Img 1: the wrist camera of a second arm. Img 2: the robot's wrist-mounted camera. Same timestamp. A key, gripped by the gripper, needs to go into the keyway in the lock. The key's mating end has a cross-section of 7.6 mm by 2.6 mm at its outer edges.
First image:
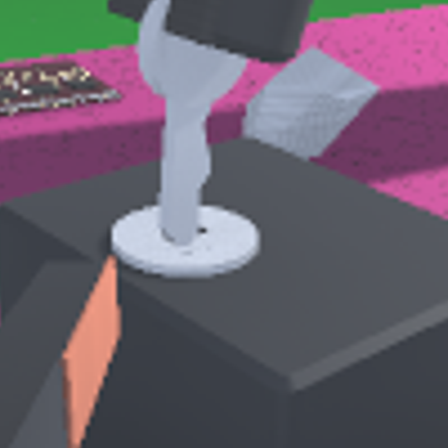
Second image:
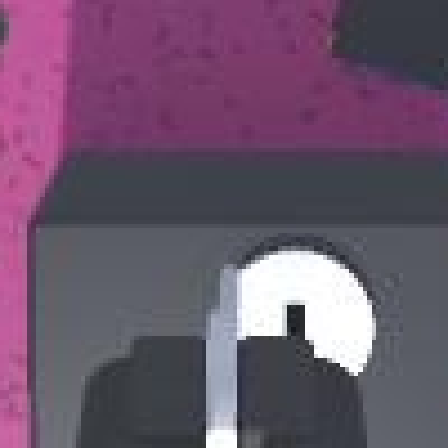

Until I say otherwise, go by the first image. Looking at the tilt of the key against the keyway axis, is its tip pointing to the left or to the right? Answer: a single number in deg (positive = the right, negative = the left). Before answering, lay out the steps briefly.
Tip at (181, 242)
30 mm back along its center line: (196, 52)
If it were straight, that would be at (185, 51)
The difference has a component of 10.8 px to the right
At about 7.06 px/mm, that's 10.8 / 7.06 = 1.5 mm
Its tail end leans asin(1.5 / 30) = 3° that way, so its tip points to the left
Answer: -3
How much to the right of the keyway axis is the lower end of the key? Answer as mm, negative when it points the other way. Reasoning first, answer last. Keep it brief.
Tip at (181, 242), keyway at (185, 234)
Gap along the axis ≈ 4.9 mm
Pushed straight in, it lands at (180, 270)
Its miss has a component of 3.8 px to the left
Scale that way ≈ 6.29 px/mm
Offset = 3.8 / 6.29 = 0.6 mm
Answer: -0.6
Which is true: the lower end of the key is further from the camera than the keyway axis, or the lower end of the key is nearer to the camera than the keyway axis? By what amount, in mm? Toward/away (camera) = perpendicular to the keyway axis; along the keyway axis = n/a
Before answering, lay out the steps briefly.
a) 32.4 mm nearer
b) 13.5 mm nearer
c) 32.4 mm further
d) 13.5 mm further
The first image: tip at (181, 242), keyway at (185, 234)
The second image: tip at (231, 283), keyway at (295, 328)
Let g be the gap along the axis, d the offset away from the first image's camera, and s the offset to the right in the first image
s ≈ -0.6 mm
In the first image it looks -1.3 mm out along the axis: 0.91 g + 0.42 d = -1.3
In the second image it looks -8.6 mm across the axis (right is positive): 0.67 d - 0.74 s = -8.6
Solving: g = 4.8 mm, d = -13.5 mm
Answer: b
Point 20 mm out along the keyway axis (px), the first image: (188, 119)
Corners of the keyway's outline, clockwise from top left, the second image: (285, 302), (305, 302), (305, 354), (284, 354)
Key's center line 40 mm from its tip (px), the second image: (221, 427)
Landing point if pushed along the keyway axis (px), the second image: (230, 271)
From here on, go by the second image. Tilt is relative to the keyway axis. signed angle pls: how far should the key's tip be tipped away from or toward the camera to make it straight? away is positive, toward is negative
+2°
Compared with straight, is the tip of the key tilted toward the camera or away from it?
The tip is tilted 2° toward the camera.
